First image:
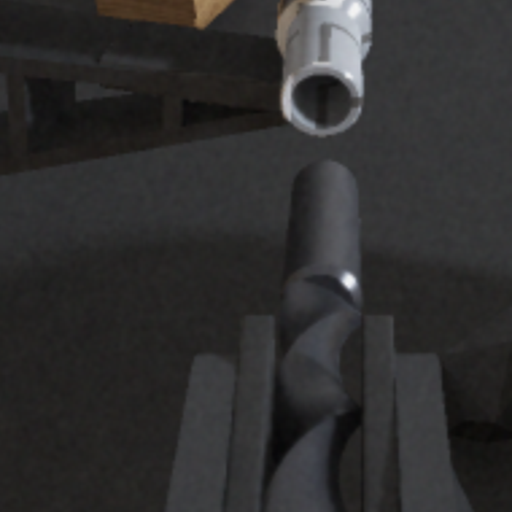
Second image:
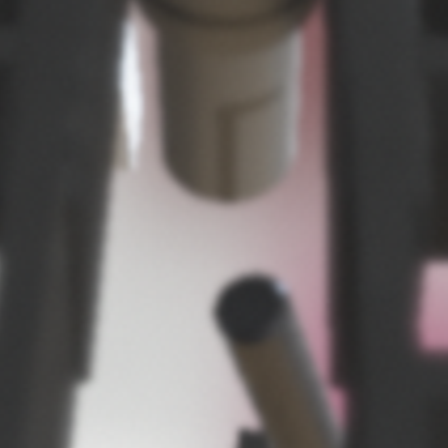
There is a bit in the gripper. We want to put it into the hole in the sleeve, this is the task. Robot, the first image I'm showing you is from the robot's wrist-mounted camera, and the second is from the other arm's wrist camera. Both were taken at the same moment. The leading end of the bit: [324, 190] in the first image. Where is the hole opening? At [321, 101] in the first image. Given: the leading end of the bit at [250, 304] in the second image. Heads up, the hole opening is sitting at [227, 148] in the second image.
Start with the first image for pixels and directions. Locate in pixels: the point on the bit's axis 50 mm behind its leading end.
[318, 375]

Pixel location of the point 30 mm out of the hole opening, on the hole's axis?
[317, 217]

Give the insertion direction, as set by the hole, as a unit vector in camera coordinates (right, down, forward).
[0.00, -0.39, 0.92]

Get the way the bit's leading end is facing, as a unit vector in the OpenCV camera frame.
[-0.01, -0.20, 0.98]

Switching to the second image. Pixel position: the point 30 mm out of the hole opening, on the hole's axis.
[228, 325]

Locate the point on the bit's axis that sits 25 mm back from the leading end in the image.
[298, 422]

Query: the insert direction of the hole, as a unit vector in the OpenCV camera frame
[0.01, -0.61, -0.79]

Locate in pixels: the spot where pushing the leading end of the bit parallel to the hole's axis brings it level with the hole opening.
[252, 140]

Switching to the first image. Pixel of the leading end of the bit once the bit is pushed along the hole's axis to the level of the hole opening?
[327, 88]

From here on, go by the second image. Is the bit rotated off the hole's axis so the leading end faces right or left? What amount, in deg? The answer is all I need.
Left, 12 degrees

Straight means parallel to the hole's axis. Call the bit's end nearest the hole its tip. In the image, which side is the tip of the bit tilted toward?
Left

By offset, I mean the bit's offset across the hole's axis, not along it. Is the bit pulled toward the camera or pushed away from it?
pushed

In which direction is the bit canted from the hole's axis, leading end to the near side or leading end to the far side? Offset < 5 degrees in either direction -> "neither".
neither

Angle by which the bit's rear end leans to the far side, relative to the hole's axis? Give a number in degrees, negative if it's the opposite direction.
-1

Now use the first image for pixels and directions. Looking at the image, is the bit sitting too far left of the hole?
No

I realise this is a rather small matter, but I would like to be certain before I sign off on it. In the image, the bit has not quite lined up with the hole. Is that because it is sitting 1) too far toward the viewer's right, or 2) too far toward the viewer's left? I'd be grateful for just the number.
1

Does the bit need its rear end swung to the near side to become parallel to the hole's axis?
No

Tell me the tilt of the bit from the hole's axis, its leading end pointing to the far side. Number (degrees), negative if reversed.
+12
